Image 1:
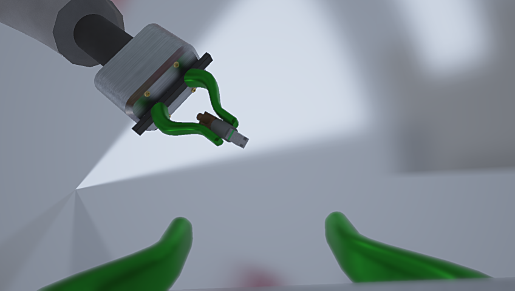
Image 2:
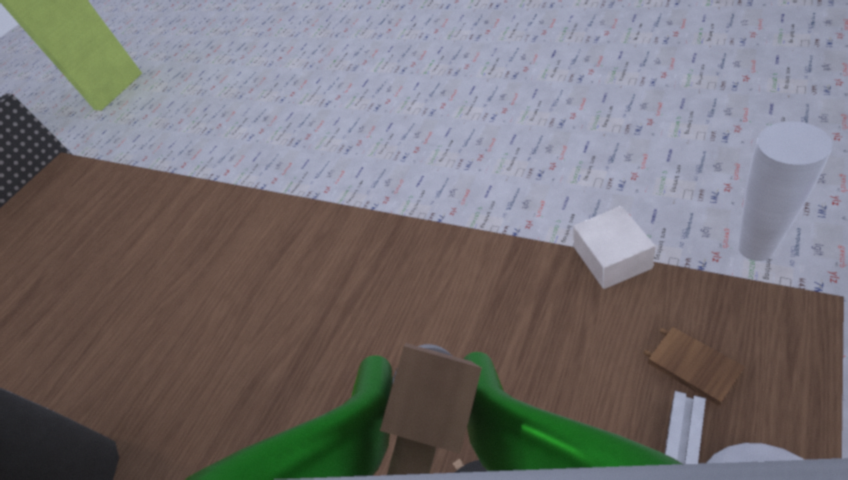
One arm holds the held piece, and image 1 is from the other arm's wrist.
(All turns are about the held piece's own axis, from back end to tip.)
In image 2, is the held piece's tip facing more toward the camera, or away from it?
away
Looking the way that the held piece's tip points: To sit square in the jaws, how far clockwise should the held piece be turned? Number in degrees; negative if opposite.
-17
